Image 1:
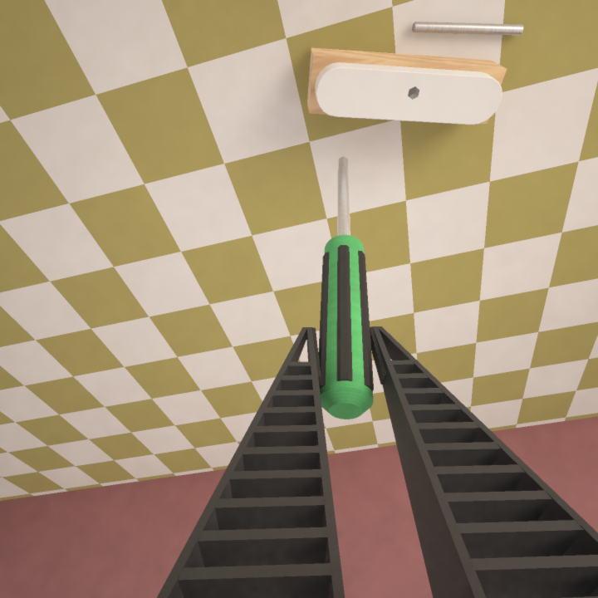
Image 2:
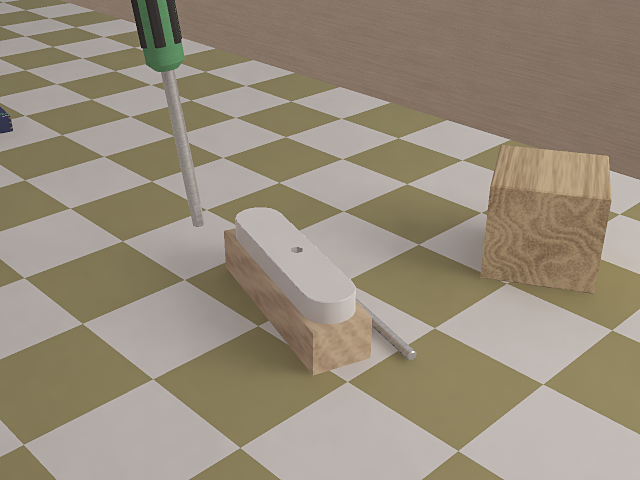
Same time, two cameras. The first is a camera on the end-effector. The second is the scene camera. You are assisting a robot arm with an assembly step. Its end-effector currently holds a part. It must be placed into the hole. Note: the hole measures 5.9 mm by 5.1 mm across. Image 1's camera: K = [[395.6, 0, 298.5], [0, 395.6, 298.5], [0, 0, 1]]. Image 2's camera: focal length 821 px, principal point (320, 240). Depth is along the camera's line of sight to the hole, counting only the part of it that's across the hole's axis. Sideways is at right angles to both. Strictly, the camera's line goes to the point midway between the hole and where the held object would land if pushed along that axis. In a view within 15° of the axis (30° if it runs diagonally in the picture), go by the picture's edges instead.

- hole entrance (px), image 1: (413, 93)
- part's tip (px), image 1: (343, 160)
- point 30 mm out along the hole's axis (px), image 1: (430, 113)
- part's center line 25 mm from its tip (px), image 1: (343, 186)
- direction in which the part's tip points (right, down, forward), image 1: [0.07, -0.73, 0.68]
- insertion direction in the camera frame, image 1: [-0.03, -0.67, 0.74]
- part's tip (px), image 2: (199, 224)
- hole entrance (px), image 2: (296, 249)
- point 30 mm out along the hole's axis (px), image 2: (295, 184)
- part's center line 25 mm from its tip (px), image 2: (187, 170)
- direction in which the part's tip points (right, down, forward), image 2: [0.12, 0.89, 0.43]
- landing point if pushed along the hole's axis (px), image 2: (199, 236)
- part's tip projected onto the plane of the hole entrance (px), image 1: (341, 156)
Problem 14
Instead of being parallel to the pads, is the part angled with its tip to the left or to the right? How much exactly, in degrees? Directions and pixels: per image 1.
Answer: right, 5.8°
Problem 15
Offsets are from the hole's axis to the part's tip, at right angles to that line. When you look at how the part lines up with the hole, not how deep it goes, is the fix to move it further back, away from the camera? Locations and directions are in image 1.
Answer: No
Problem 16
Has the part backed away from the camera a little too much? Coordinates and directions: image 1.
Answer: Yes
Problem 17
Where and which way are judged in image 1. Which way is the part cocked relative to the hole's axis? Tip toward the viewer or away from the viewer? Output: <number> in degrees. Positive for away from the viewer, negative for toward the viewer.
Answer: -1.3
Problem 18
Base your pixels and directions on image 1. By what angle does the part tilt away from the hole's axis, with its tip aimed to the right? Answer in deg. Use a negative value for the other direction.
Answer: 7.4
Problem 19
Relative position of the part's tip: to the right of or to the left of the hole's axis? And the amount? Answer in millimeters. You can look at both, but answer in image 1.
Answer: left, 43.3 mm
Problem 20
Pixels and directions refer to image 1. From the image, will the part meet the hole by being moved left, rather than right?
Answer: No
